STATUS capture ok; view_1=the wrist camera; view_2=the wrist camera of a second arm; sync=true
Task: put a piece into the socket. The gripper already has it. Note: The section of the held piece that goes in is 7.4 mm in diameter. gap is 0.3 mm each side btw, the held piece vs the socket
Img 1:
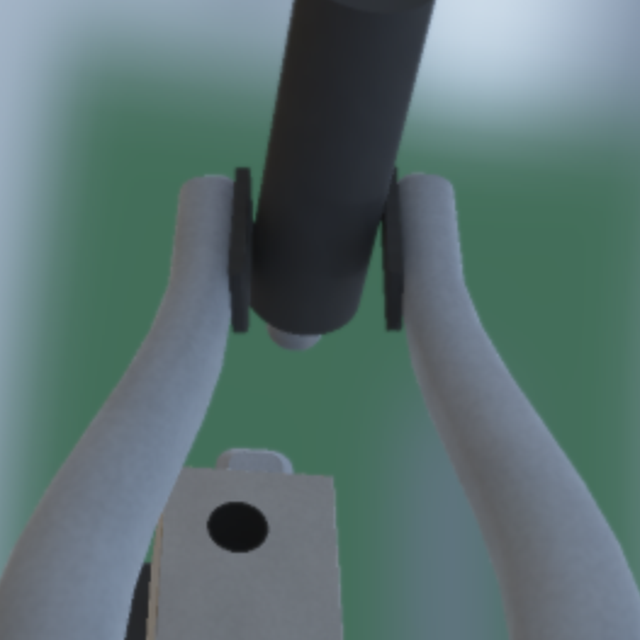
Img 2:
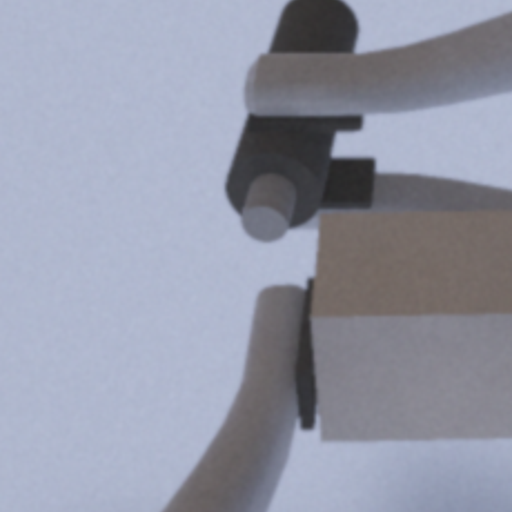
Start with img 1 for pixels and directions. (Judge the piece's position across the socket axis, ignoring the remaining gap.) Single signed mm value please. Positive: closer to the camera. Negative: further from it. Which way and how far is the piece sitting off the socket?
-20.1
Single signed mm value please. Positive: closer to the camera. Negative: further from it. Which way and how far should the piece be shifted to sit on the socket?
20.1
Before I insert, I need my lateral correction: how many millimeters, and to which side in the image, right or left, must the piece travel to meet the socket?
2.3 mm, left
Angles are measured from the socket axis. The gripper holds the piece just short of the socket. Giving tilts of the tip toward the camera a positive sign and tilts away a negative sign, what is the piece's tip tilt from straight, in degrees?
-5°
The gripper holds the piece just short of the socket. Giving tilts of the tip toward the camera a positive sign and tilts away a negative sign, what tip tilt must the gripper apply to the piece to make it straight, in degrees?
+5°
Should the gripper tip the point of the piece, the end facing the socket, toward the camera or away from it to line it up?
Toward the camera
